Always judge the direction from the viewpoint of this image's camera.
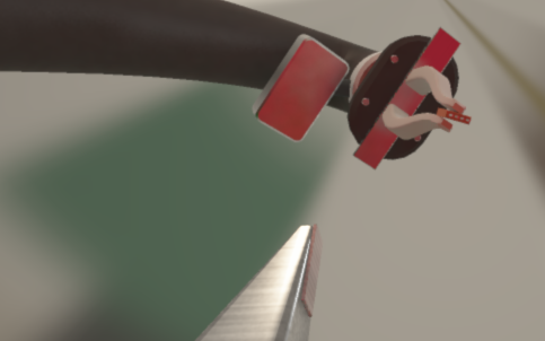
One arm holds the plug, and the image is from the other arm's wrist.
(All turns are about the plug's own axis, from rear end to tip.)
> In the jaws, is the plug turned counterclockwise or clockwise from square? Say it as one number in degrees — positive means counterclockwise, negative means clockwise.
18.6
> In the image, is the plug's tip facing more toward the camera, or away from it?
Toward
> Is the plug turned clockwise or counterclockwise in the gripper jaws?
Counterclockwise
